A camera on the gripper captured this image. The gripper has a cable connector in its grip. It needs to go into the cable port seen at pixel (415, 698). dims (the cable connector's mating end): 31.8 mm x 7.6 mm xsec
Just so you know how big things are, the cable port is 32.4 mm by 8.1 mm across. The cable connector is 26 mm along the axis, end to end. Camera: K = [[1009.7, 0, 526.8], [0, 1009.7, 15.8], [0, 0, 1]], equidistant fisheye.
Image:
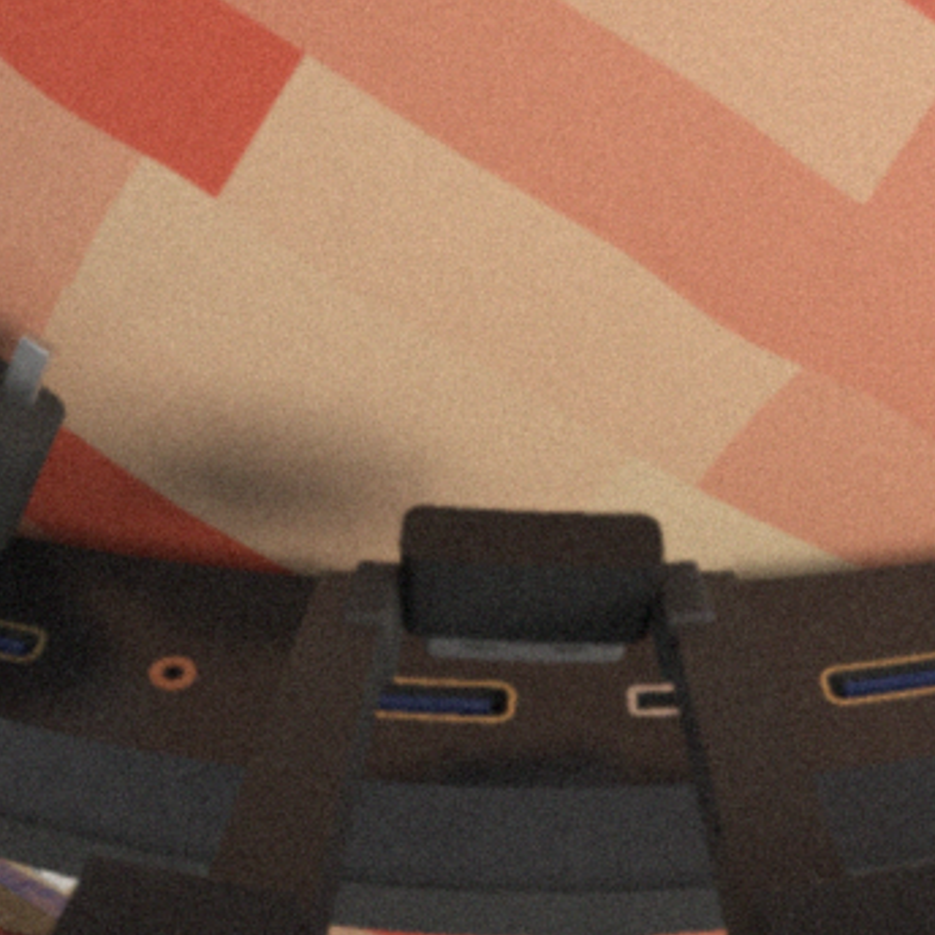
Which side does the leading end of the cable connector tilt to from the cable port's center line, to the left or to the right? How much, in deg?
2.6° left

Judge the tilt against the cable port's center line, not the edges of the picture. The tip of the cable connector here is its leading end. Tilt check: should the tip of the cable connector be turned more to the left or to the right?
right

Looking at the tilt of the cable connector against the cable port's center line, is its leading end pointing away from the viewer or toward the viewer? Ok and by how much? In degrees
8.1° away

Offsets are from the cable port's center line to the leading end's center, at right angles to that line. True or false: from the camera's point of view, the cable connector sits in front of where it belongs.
True

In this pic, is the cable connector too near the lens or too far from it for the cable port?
Too near

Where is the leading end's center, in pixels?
(523, 643)

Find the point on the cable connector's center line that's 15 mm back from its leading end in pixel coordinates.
(528, 585)

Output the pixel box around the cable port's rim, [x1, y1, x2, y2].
[322, 677, 510, 718]

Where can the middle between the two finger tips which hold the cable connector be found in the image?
(527, 597)

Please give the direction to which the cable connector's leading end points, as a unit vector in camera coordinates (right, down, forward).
[-0.06, 0.96, 0.28]

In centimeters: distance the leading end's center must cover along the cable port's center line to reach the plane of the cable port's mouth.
1.6 cm

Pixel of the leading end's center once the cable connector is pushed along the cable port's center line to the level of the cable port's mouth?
(523, 707)
